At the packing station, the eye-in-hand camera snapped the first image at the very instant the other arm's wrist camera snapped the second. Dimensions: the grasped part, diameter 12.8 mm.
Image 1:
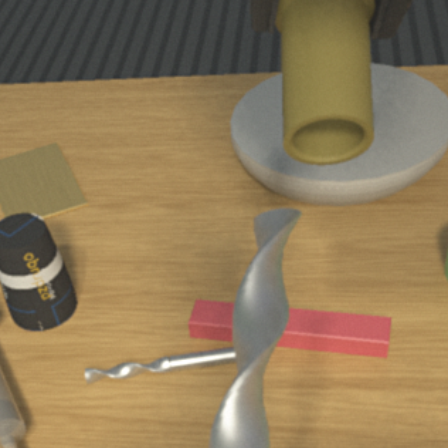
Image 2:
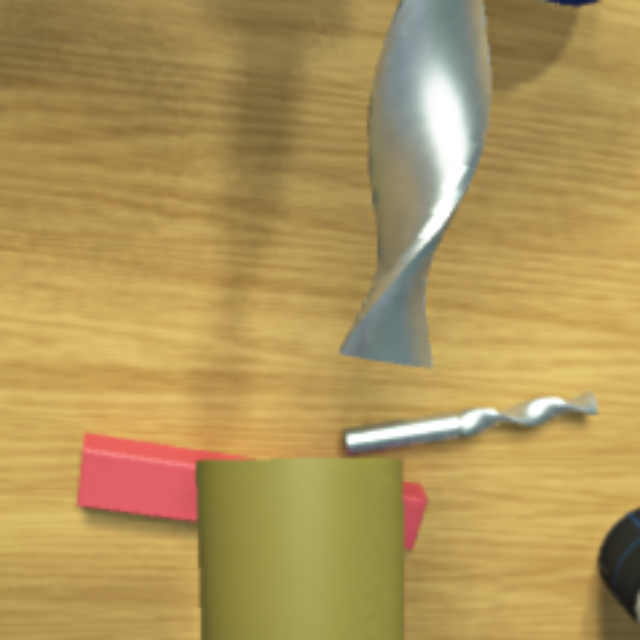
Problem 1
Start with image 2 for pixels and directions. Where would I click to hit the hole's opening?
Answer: (300, 459)
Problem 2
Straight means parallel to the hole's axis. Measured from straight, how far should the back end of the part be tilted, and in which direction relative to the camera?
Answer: 10°, away from the camera
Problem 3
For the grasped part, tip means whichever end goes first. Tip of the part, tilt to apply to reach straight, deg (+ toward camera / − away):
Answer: 10°
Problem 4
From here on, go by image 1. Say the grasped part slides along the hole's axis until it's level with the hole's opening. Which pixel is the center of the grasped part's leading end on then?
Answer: (276, 175)
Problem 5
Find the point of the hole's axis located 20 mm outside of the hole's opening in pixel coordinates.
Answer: (330, 223)
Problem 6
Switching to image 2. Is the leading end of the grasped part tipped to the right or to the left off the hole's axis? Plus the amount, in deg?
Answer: Left, 10 degrees
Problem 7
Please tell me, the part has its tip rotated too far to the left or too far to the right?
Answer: Too far to the left.
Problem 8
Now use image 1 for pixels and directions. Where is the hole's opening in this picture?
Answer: (328, 141)
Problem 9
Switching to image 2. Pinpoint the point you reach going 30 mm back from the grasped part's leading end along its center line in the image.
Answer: (437, 67)
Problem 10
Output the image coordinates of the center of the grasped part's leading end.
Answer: (386, 360)
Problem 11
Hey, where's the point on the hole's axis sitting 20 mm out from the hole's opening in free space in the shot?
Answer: (296, 247)
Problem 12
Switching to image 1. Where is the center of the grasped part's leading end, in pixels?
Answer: (277, 217)
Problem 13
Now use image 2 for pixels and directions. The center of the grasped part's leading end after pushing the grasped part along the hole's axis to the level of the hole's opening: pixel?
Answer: (387, 461)
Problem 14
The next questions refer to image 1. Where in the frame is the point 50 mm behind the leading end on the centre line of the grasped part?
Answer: (245, 406)
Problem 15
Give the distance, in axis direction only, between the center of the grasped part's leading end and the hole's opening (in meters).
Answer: 0.011 m
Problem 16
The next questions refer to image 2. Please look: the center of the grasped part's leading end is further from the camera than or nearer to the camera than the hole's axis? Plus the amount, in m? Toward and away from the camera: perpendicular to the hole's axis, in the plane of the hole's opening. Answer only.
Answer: Further, 0.015 m
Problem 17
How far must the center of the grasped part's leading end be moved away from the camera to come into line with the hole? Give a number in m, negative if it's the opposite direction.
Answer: -0.015
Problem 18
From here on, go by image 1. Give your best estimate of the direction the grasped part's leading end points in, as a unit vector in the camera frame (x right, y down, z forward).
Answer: [0.18, -0.90, 0.40]
